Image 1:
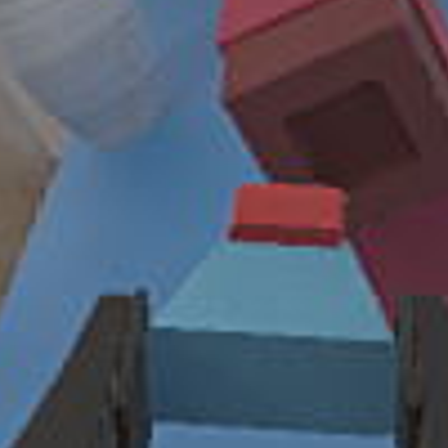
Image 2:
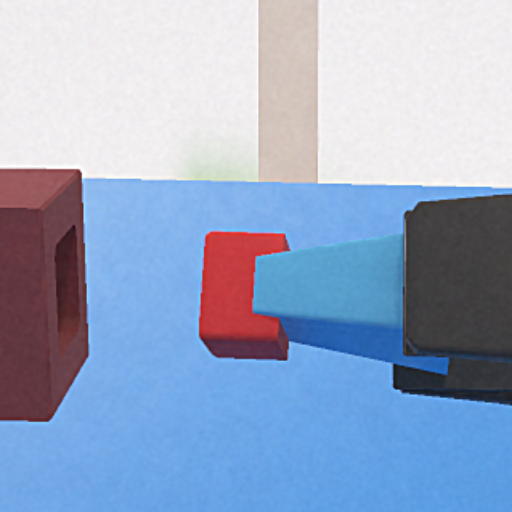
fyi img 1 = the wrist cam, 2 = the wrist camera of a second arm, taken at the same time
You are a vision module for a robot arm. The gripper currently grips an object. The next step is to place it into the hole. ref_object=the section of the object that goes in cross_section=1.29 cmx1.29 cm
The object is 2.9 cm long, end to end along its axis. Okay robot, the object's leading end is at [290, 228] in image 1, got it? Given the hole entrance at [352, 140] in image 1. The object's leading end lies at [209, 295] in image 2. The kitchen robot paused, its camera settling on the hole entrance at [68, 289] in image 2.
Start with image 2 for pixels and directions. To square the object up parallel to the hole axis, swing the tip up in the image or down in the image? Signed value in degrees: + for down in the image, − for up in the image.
1
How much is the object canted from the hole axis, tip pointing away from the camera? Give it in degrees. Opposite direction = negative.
4
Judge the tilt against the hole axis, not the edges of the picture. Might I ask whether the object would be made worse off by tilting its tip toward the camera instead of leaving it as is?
No
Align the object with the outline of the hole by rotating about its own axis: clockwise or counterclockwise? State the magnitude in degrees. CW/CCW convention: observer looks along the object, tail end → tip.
28° counterclockwise
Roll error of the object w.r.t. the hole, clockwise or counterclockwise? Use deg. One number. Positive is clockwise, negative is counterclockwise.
28
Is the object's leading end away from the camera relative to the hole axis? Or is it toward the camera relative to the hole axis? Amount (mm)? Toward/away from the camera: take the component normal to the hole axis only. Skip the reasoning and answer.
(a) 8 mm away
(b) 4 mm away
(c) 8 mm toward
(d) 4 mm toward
c
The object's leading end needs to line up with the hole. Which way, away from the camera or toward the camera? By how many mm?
8 mm away
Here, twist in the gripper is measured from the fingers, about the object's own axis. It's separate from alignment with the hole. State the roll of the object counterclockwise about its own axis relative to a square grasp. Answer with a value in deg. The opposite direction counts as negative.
-2
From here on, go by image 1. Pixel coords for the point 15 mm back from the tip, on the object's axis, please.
[280, 303]
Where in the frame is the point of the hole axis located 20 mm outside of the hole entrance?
[356, 220]
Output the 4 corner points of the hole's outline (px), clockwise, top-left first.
[279, 118], [378, 75], [423, 162], [327, 203]
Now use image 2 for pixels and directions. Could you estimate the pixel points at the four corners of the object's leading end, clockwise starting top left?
[205, 231], [219, 259], [213, 356], [198, 336]
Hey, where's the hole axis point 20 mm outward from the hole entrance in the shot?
[227, 291]
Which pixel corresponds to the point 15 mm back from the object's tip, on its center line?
[334, 300]
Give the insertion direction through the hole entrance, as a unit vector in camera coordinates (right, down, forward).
[-1.00, -0.02, 0.01]
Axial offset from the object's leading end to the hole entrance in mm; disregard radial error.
18 mm
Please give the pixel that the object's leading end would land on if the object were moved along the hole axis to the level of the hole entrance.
[54, 293]
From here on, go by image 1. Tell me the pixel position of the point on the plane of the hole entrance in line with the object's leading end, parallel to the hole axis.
[292, 154]
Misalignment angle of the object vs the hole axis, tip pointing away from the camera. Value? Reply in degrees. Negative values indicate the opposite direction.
-2
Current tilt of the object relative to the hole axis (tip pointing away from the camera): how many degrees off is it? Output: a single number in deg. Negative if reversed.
-2
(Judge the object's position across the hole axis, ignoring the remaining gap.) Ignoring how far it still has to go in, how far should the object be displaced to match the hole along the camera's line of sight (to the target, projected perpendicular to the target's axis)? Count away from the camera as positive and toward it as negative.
-2 mm
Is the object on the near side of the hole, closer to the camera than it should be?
No
